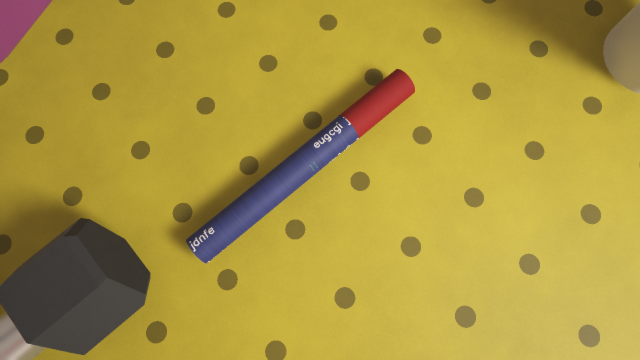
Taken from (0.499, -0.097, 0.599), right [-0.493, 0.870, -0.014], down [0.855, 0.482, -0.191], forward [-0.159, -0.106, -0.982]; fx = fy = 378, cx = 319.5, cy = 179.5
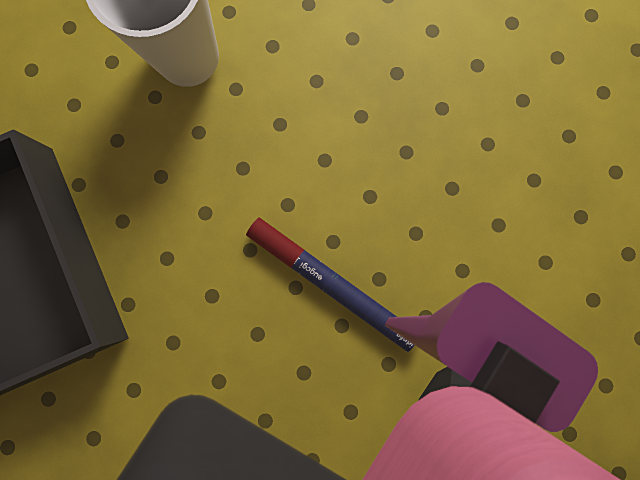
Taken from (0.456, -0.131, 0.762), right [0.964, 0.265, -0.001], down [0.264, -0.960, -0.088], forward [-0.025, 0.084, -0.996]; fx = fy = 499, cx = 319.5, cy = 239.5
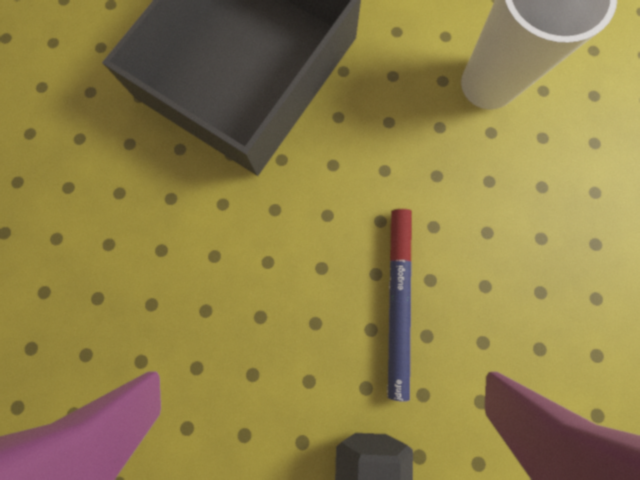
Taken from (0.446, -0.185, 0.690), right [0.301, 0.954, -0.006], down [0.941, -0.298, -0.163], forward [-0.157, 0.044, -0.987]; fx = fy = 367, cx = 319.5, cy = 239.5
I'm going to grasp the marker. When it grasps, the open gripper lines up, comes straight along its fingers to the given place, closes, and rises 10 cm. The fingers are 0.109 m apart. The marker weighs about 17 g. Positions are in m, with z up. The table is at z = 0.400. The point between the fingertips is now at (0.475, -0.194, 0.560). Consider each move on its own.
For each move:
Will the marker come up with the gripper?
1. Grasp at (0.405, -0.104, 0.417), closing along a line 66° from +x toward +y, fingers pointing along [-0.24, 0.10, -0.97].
No
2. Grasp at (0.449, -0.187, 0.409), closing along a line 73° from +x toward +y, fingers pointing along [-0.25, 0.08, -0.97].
No
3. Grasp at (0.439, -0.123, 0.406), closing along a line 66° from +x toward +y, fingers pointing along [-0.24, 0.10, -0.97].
Yes
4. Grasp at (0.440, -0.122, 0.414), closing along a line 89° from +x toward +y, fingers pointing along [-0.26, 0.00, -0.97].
No
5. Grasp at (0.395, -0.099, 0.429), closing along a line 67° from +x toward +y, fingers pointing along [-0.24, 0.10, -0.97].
No
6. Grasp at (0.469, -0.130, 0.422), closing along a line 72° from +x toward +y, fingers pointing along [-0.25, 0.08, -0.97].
No
